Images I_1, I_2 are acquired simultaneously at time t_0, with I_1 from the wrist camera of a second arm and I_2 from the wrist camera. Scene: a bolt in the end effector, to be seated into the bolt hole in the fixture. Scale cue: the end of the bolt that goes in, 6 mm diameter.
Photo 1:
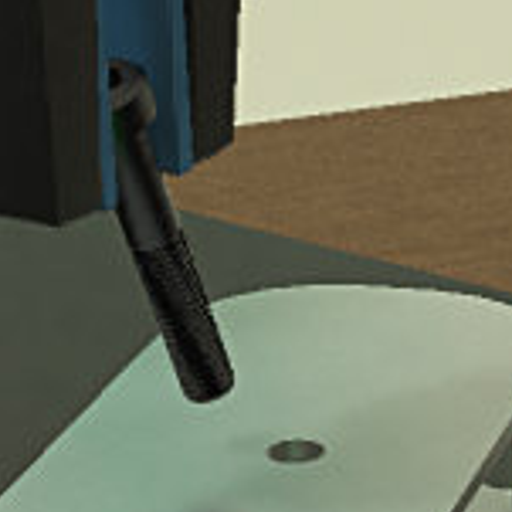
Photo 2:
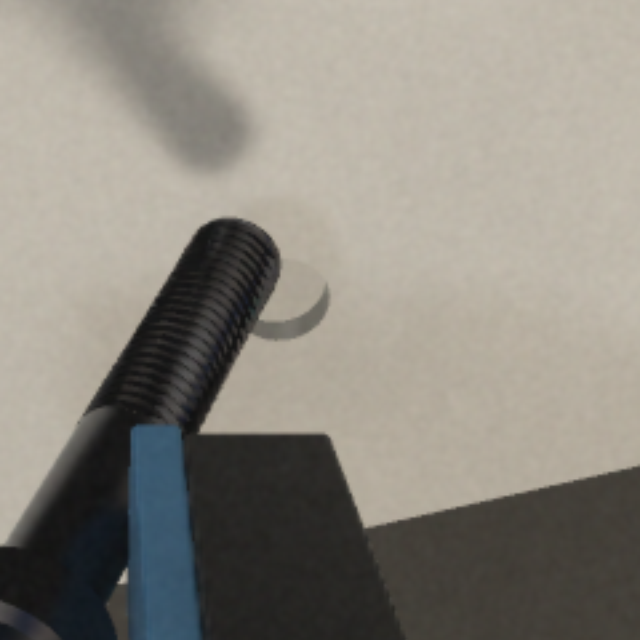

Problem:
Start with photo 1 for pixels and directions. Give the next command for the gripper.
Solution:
Swing the bolt's tail end 13 deg right and 17 deg away from the camera, pivoting on its tip. Move the bolt 9 mm right and 2 mm toward the camera. Then slide it straight in.
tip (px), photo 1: [209, 386]
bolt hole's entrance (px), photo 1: [295, 451]
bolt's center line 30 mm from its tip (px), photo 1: [128, 163]
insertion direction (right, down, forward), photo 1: [0.04, 0.89, 0.45]
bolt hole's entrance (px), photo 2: [281, 300]
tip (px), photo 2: [236, 257]
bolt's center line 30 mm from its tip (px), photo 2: [66, 554]
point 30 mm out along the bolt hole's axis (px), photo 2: [340, 607]
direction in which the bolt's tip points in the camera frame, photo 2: [0.36, -0.46, 0.81]
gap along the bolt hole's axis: 7 mm
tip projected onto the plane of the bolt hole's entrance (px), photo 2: [226, 195]
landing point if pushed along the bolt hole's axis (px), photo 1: [213, 450]
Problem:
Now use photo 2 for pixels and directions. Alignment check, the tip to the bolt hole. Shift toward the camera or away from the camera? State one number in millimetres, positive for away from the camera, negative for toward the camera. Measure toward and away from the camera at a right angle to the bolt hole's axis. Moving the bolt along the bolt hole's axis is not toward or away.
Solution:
9
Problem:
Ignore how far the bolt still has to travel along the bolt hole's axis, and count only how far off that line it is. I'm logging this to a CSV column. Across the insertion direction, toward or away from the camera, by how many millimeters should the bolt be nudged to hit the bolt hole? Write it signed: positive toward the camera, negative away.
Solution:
-9
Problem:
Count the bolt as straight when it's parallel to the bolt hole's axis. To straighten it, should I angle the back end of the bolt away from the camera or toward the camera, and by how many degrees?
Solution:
Away from the camera, 5 degrees
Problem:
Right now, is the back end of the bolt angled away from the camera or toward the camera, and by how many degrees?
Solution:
Toward the camera, 5 degrees
